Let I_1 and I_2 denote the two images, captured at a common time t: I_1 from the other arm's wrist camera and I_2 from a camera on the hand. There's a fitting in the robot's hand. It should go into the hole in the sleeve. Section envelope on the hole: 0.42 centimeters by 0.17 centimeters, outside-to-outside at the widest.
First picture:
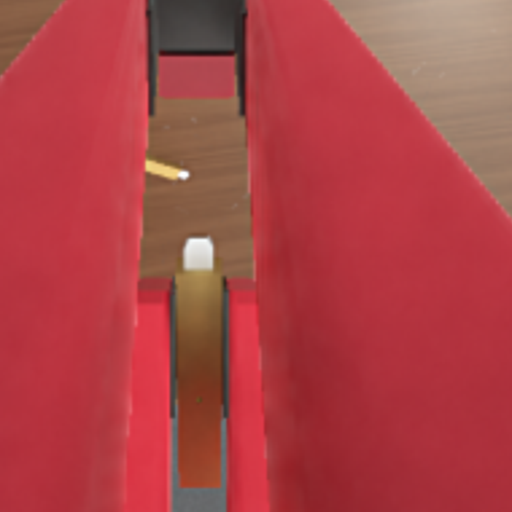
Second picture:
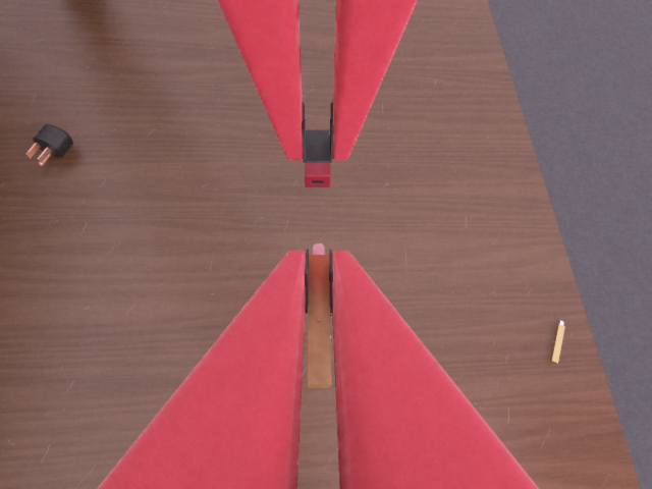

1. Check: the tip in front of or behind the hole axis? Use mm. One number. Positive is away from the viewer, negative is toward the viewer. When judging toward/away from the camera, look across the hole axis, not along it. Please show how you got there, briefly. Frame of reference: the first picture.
The first picture: tip at (198,236), hole at (196,84)
The second picture: tip at (318,244), hole at (317,182)
Let g be the gap along the axis, d the offset away from the first picture's camera, and s the offset to the right in the first picture
s ≈ 0.3 mm
In the first picture it looks 20.3 mm out along the axis: 0.85 g - 0.53 d = 20.3
In the second picture it looks 19.9 mm out along the axis: 0.75 g + 0.66 d = 19.9
Solving: g = 25.0 mm, d = 1.8 mm
Final answer: 1.8

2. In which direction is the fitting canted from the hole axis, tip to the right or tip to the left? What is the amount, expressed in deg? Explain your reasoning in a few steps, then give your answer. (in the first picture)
Tip at (198,236)
30 mm back along its center line: (199,404)
If it were straight, that would be at (198,403)
The difference has a component of 0.9 px to the right
At about 6.9 px/mm, that's 0.9 / 6.9 = 0.1 mm
Its tail end leans asin(0.1 / 30) = 0° that way
Final answer: 0°
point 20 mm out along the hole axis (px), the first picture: (196,215)
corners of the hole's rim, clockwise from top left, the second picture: (311,180), (323,180), (323,183), (311,183)
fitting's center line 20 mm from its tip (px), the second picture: (318,301)
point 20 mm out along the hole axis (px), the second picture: (317,228)
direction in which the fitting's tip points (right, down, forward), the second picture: [-0.02, -0.84, 0.54]
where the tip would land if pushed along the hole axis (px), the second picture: (318,185)
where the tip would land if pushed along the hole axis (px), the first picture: (199,77)

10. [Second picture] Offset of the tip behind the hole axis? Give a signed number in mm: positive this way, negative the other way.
1.7

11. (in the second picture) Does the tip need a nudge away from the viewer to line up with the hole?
no
